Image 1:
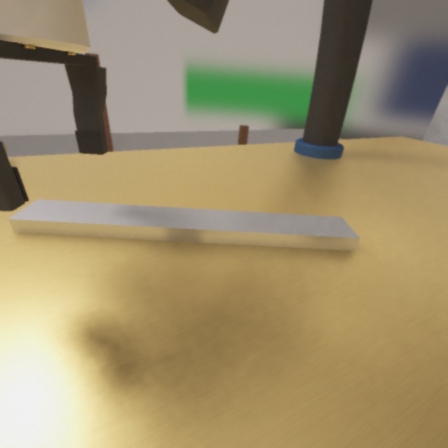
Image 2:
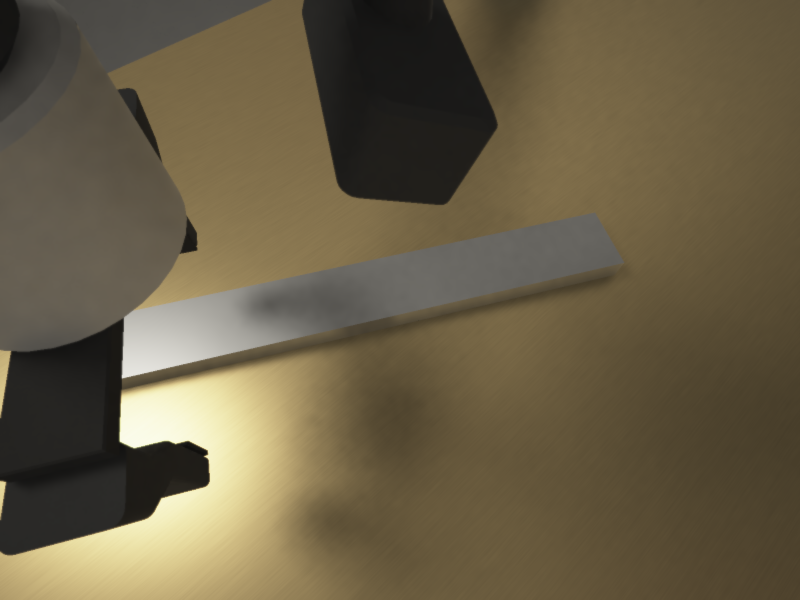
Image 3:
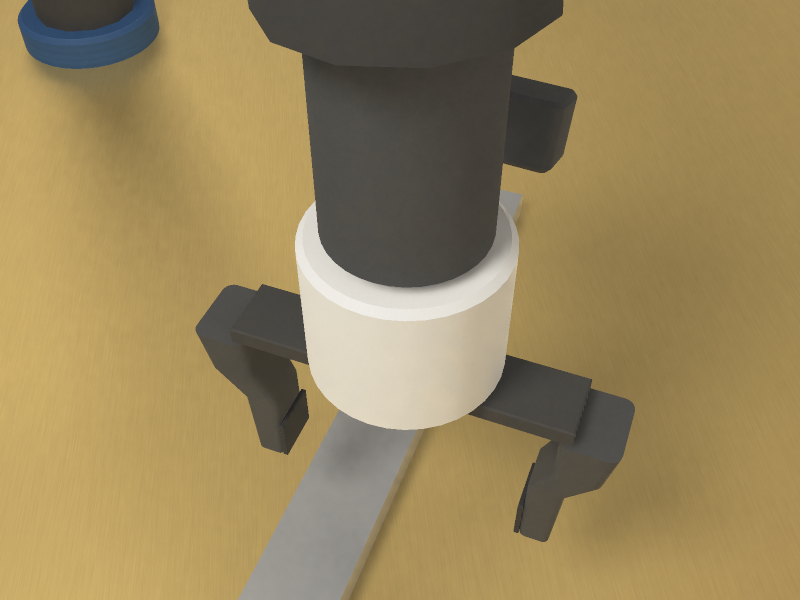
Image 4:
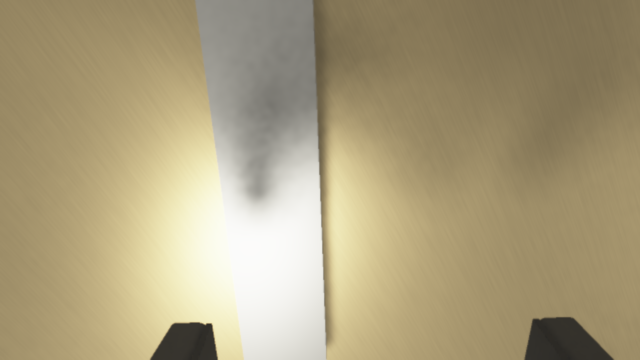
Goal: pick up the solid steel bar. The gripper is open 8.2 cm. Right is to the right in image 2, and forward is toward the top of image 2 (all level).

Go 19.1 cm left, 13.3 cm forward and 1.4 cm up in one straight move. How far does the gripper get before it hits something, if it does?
All the way
